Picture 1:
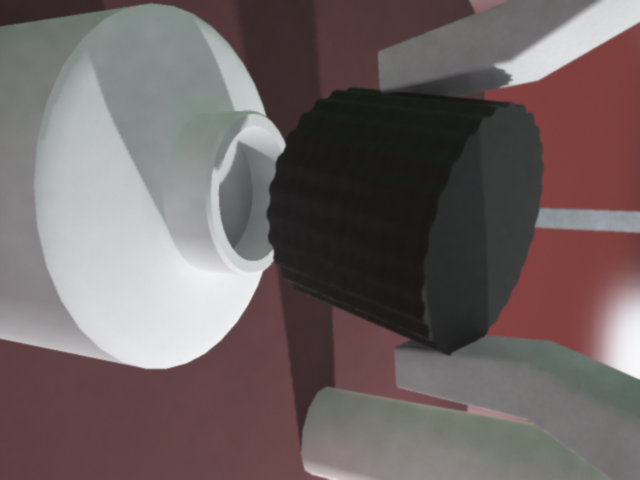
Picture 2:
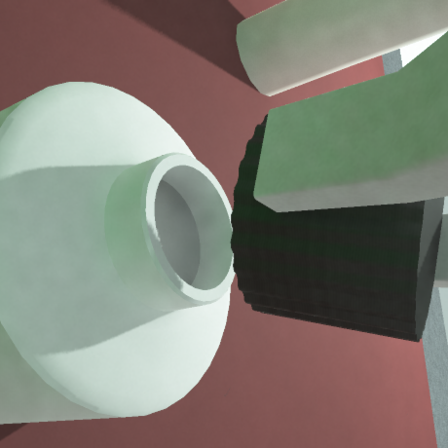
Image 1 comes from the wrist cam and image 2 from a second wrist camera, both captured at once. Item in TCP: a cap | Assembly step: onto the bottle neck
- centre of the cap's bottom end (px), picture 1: (343, 196)
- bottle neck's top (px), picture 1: (257, 194)
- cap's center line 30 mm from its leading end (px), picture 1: (486, 233)
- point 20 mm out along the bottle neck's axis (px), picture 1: (343, 197)
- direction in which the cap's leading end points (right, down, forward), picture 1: [-0.74, -0.25, 0.62]
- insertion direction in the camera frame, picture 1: [-0.91, -0.06, 0.41]
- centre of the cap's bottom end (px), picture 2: (277, 212)
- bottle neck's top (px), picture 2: (197, 226)
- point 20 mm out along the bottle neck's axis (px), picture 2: (274, 206)
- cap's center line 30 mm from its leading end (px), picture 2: (428, 227)
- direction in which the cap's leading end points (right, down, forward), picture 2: [-0.91, -0.11, 0.39]
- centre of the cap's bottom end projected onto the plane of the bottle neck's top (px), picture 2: (197, 233)
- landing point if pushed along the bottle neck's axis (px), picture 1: (253, 193)
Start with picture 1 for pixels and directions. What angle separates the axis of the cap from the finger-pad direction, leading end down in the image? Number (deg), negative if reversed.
-16.0
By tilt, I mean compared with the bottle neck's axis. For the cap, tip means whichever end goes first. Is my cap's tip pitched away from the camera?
Yes.
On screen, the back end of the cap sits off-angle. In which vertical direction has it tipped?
Down
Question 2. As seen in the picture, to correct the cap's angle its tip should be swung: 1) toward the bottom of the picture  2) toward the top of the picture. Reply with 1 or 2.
1
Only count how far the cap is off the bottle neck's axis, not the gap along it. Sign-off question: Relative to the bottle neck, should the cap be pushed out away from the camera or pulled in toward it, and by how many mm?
Out away from the camera, 1.7 mm
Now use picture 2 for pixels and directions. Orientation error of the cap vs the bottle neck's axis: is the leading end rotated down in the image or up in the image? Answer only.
up
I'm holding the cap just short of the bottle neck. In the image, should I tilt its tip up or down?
Down
